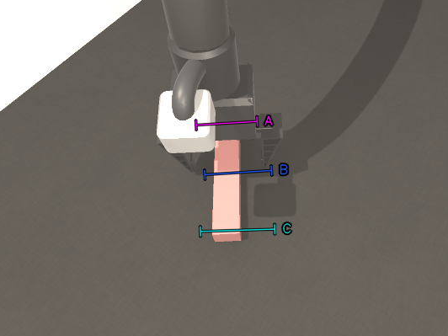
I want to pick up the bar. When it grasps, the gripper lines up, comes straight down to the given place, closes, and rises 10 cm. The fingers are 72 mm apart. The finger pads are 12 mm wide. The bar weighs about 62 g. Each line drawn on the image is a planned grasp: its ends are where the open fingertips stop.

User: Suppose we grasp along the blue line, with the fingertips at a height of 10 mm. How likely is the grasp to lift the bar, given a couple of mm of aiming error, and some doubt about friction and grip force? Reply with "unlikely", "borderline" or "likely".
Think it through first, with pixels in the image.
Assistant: Open fingertips: (204, 174) and (271, 170)
Way in: clear.
The fingers overlap it by 10 mm from their tips.
Width at the pads: 26 mm
Once gripped, the pads press on it head-on.
Weight: about 62 g
Center of mass: (227, 178), 6 mm horizontally from the middle of where it's gripped
The pads can hold that.
Answer: likely
